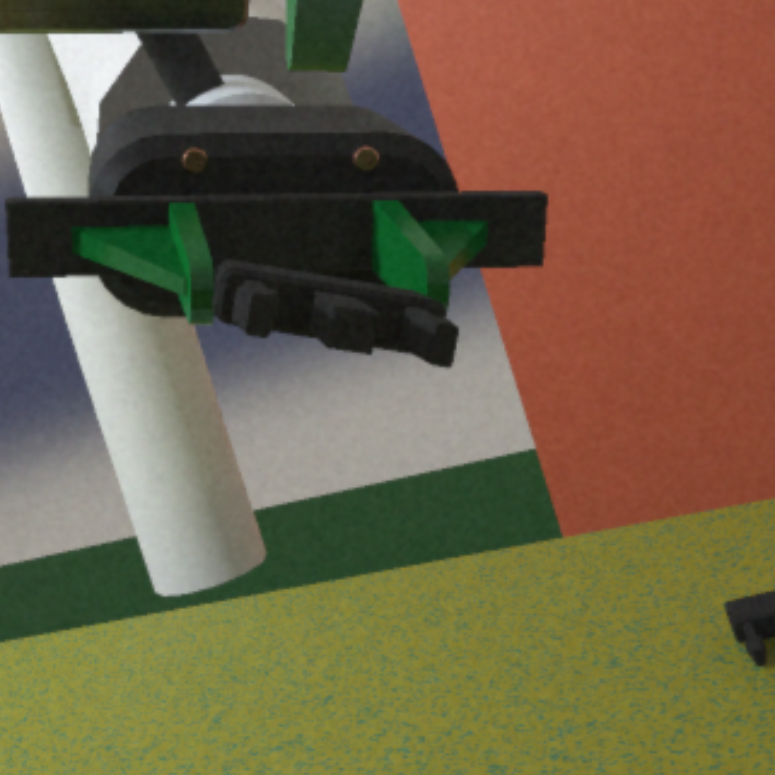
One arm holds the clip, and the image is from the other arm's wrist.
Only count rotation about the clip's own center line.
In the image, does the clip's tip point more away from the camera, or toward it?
toward
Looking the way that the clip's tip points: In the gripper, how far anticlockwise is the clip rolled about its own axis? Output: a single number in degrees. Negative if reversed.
10
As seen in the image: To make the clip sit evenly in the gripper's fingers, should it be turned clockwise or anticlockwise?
anticlockwise
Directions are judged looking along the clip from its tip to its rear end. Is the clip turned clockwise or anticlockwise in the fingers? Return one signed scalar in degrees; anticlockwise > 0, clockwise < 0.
-10
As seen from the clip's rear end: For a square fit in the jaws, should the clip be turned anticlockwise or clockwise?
clockwise
